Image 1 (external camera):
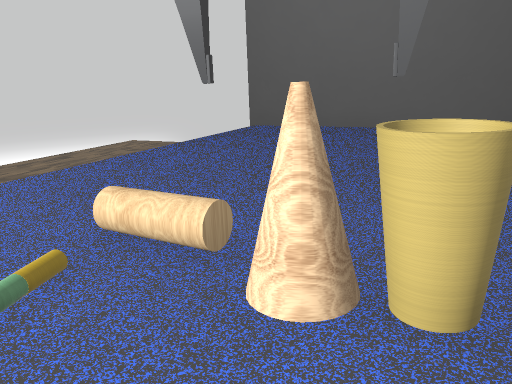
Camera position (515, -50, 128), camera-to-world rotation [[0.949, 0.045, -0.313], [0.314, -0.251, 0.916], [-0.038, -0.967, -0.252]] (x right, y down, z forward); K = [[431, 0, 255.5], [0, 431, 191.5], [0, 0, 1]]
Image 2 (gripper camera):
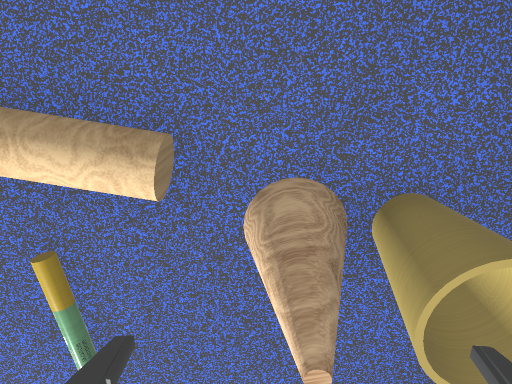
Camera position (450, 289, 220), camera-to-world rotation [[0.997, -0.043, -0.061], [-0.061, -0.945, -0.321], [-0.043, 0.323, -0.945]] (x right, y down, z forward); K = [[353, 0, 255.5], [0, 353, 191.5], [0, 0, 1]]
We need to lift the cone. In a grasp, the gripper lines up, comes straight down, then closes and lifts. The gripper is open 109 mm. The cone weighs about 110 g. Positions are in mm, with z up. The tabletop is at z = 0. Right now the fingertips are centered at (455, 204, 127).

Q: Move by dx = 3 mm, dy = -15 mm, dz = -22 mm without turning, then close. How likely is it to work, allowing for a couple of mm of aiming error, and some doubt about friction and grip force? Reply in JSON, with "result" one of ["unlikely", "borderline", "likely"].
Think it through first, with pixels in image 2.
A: Open fingertips: (167, 331) and (443, 339)
Their height above the table: 105 mm
Way in: clear.
The fingers overlap it by 21 mm from their tips.
Width at the pads: 19 mm
Once gripped, the pads press on it about 15° from head-on.
Weight: about 110 g
Center of mass: (298, 253), 1 mm horizontally from the middle of where it's gripped
The pads can hold that.
Answer: {"result": "likely"}

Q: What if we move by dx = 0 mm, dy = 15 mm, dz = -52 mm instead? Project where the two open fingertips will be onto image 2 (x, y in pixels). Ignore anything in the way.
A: (171, 232) and (412, 236)

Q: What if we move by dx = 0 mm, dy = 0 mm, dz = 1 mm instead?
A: (133, 343) and (472, 353)
